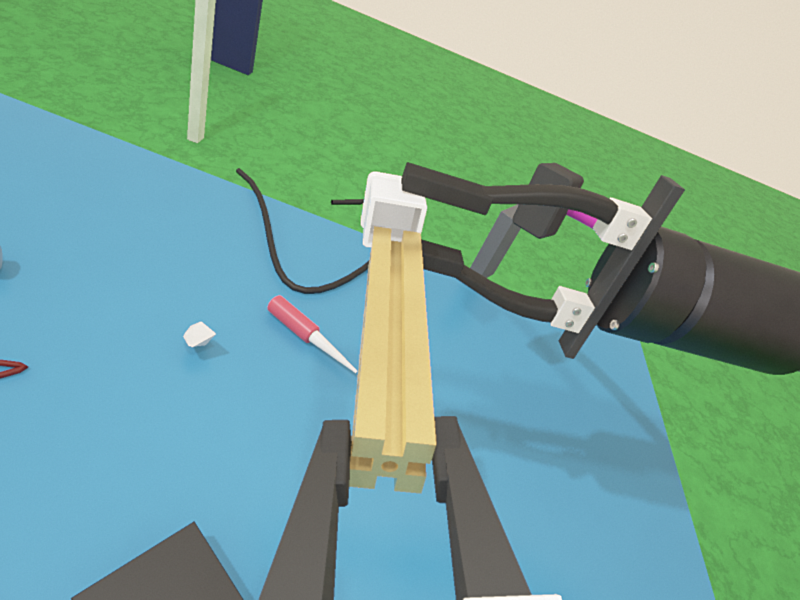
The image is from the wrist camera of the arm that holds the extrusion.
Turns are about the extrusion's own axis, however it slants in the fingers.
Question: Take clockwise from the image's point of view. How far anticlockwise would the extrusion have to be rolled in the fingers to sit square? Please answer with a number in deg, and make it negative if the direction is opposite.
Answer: 9

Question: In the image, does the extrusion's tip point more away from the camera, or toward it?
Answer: away

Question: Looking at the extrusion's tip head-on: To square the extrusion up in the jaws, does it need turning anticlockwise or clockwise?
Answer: clockwise

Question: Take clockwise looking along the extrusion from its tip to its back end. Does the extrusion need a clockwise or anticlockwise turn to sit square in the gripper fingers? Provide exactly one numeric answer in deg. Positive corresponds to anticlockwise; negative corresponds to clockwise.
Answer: -9
